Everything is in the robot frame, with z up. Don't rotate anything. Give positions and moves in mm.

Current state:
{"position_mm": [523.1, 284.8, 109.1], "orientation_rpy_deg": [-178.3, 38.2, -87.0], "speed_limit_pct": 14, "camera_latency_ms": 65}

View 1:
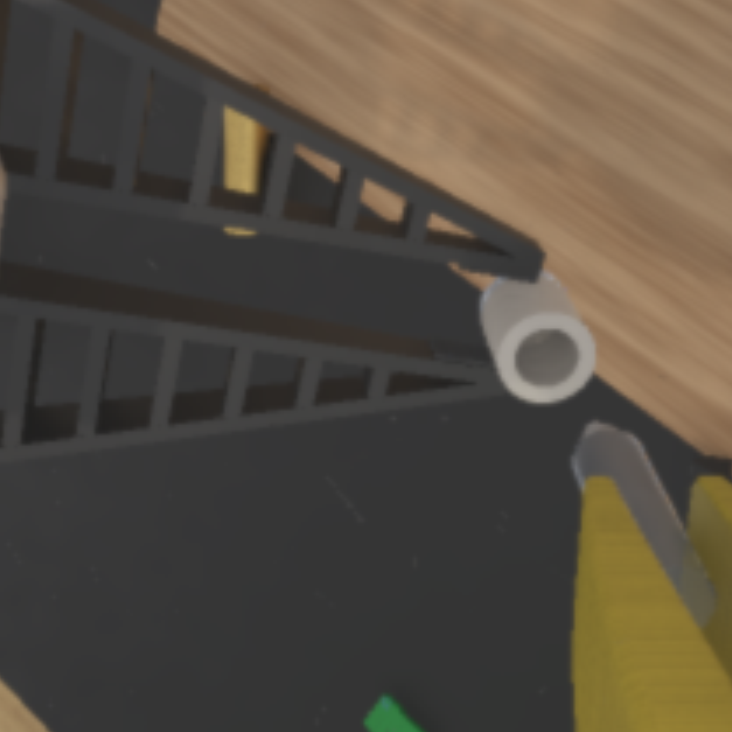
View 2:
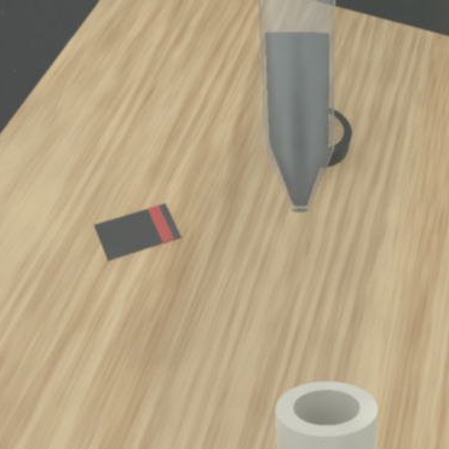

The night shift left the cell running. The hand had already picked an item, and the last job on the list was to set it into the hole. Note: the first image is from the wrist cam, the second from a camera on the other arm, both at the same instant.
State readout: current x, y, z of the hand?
[523.1, 284.8, 109.1]
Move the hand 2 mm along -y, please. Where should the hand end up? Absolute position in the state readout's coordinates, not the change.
[523.1, 282.8, 109.1]
